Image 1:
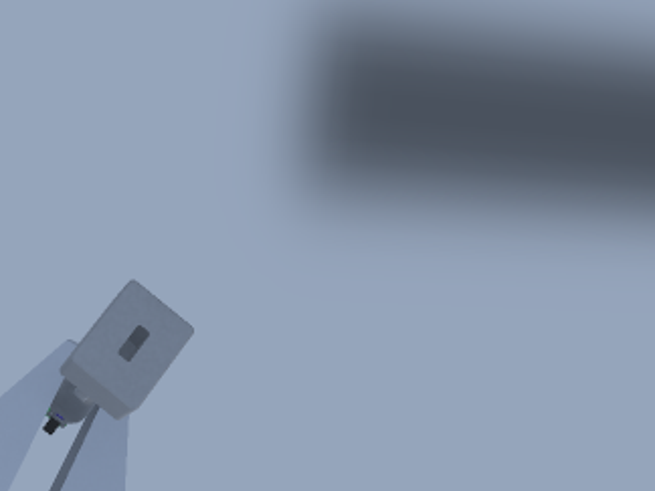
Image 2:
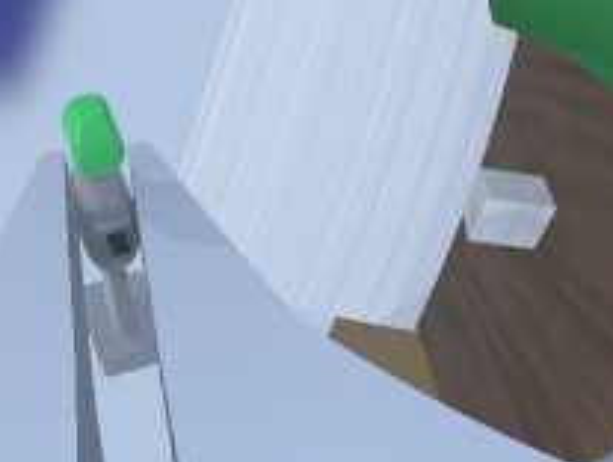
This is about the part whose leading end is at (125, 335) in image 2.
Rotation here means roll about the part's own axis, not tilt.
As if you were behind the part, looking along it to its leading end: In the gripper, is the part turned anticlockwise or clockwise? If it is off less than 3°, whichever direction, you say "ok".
Anticlockwise
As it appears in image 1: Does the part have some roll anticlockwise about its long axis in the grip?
No
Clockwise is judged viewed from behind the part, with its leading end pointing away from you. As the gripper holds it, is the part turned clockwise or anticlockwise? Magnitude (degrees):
11° anticlockwise
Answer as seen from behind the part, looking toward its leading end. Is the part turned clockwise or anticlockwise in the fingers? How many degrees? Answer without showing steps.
11° anticlockwise
